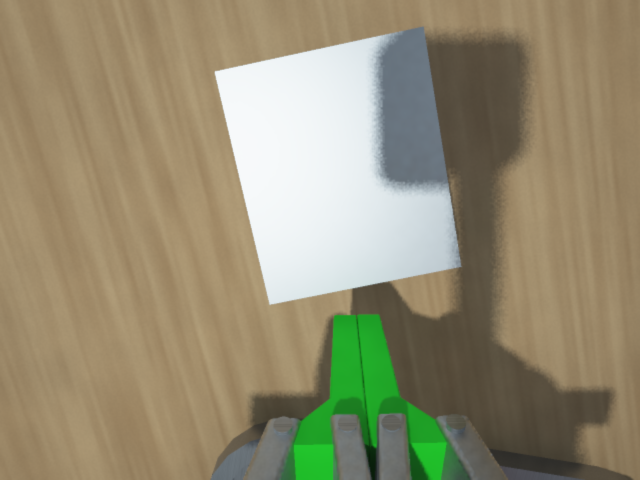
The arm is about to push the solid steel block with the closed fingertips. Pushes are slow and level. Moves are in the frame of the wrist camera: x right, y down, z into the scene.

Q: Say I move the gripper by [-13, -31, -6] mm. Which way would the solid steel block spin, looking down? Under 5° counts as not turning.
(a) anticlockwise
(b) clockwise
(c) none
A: b

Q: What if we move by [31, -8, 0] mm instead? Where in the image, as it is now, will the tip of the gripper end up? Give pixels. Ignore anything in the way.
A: [453, 314]

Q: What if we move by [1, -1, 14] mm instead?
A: [355, 329]

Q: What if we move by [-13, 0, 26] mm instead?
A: [317, 326]

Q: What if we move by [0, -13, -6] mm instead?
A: [357, 301]
